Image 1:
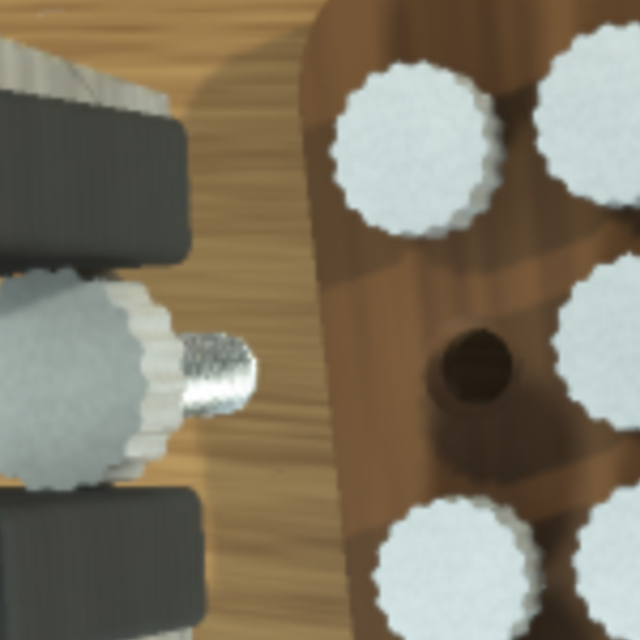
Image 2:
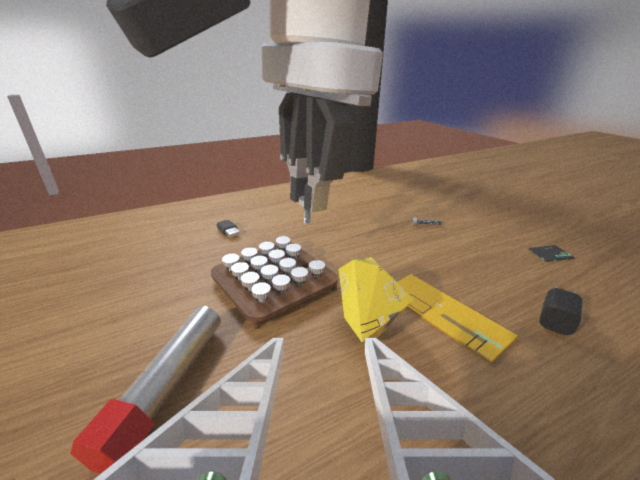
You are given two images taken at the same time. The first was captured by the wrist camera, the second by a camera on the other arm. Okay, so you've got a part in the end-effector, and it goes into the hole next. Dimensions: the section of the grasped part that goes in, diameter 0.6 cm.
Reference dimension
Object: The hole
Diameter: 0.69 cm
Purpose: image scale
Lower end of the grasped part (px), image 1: (222, 373)
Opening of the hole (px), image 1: (471, 366)
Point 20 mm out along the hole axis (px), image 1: (385, 368)
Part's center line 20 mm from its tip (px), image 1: (72, 379)
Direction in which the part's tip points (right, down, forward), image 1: [0.43, -0.15, 0.89]
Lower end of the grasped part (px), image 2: (307, 222)
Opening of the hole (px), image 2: (305, 265)
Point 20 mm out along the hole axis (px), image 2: (304, 246)
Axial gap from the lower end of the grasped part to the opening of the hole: 43.0 mm
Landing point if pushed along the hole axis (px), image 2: (307, 264)
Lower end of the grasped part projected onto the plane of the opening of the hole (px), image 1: (438, 369)
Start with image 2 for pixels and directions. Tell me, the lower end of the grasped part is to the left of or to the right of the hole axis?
Right
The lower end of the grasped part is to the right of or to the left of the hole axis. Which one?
Right
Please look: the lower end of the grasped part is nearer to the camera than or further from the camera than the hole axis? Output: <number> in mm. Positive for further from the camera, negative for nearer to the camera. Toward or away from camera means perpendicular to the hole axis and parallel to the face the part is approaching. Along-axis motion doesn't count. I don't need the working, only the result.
+1.8
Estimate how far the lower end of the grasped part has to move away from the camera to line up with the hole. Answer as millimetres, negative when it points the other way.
-1.8
